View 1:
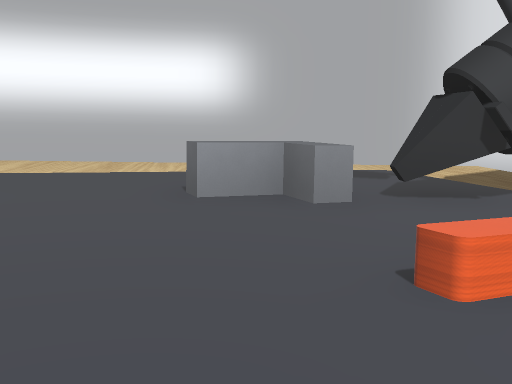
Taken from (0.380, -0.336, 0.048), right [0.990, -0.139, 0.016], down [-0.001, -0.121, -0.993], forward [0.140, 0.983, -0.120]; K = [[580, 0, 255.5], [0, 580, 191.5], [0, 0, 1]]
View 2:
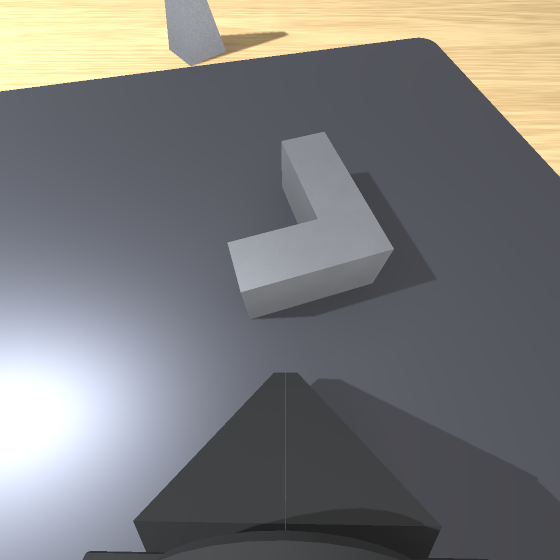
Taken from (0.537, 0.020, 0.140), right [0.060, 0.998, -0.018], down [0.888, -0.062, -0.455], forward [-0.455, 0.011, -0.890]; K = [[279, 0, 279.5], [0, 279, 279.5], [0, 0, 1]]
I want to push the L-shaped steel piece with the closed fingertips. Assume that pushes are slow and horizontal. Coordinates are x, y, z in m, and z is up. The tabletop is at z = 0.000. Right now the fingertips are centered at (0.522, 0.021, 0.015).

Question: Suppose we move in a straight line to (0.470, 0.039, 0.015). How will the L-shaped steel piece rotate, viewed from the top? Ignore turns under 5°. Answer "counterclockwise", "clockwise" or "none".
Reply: none

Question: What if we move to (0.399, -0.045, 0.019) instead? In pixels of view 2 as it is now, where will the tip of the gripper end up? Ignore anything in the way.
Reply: (164, 174)

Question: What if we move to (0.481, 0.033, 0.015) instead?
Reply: (306, 292)

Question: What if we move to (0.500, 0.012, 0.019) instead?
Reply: (263, 330)

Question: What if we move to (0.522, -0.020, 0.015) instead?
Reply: (189, 388)

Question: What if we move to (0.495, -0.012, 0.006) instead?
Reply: (216, 331)
